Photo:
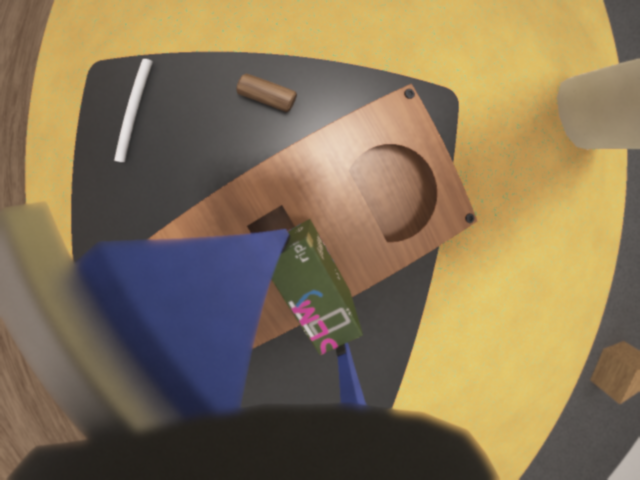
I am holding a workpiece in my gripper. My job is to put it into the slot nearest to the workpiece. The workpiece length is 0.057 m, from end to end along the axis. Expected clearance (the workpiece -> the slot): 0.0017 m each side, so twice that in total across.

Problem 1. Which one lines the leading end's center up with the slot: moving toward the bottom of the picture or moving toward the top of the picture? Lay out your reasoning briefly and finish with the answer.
Leading end at x=314, y=263, slot at x=287, y=253
Gap along the axis ≈ 2.7 mm
Pushed straight in, it lands at x=314, y=262
Its miss has a component of 8.9 px toward the bottom of the picture
Scale that way ≈ 1.6 px/mm
Offset = 8.9 / 1.6 = 5.6 mm
=> up
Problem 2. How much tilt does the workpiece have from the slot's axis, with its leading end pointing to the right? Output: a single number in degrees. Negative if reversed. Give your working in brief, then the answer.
Leading end at x=314, y=263
50 mm back along its center line: x=314, y=295
If it were straight, that would be at x=318, y=294
The difference has a component of 4.6 px to the left
At about 2.29 px/mm, that's 4.6 / 2.29 = 2.0 mm
Its tail end leans asin(2.0 / 50) = 2° that way, so its leading end points to the right
=> +2
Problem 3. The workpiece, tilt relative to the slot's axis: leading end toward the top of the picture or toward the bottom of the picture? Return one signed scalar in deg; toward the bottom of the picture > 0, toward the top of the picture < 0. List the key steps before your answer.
Leading end at x=314, y=263
50 mm back along its center line: x=314, y=295
If it were straight, that would be at x=318, y=294
The difference has a component of 0.4 px toward the bottom of the picture
At about 2.12 px/mm, that's 0.4 / 2.12 = 0.2 mm
Its tail end leans asin(0.2 / 50) = 0° that way
=> 0
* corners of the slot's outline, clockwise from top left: x=246, y=226, x=282, y=204, x=327, y=280, x=292, y=298
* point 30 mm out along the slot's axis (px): x=283, y=268
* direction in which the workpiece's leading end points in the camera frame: [0.00, -0.20, 0.98]
